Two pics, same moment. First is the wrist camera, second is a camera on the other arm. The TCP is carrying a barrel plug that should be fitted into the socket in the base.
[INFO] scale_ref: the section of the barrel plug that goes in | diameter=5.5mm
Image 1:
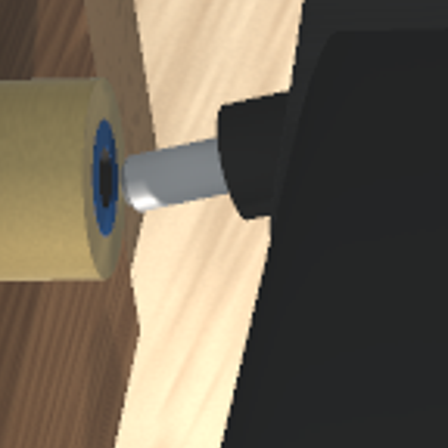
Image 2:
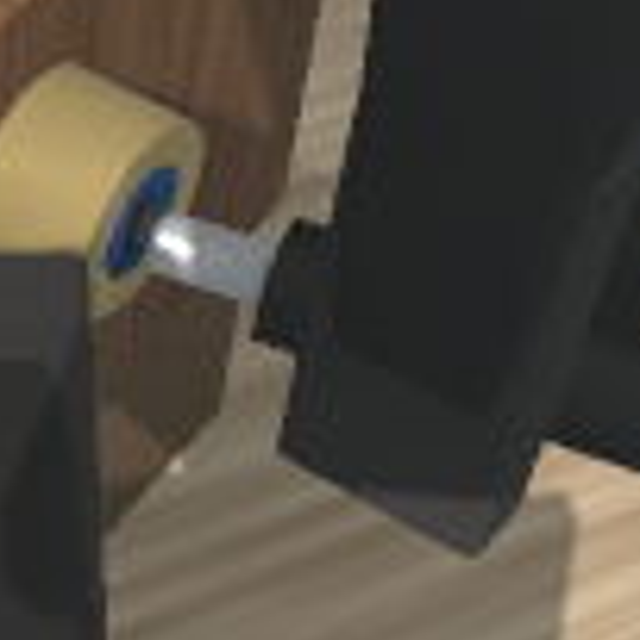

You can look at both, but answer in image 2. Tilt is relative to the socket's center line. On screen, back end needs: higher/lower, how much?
Lower, 8.9°
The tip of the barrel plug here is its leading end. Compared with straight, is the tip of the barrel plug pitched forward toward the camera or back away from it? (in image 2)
The tip is pitched forward toward the camera.
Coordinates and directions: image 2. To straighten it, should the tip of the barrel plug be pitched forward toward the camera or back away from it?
The tip should be pitched back away from the camera.
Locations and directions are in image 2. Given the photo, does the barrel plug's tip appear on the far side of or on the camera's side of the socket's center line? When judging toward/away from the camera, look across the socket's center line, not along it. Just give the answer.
Camera's side
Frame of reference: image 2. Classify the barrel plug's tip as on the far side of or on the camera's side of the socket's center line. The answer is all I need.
Camera's side
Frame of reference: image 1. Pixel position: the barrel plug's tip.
(127, 185)
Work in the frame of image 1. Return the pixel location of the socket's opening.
(105, 178)
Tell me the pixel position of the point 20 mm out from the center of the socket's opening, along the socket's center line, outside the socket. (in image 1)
(314, 173)
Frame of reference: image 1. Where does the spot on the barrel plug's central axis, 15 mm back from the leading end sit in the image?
(276, 153)
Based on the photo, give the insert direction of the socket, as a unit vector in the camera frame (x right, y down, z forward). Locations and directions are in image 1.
[-1.00, 0.03, 0.09]
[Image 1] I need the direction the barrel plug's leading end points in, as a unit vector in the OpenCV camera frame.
[-0.96, 0.21, 0.20]
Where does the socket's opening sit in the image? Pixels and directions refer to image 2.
(141, 221)
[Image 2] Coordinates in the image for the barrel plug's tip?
(154, 238)
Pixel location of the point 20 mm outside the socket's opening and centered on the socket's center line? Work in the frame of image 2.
(341, 325)
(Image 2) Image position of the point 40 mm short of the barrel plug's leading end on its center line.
(611, 392)
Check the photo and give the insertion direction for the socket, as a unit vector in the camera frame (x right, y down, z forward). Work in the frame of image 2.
[-0.78, -0.48, 0.39]
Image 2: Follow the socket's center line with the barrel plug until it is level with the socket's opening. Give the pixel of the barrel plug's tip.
(135, 228)
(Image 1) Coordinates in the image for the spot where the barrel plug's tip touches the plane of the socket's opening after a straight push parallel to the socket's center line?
(106, 186)
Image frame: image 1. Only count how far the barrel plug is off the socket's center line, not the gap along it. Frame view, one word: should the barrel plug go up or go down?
up
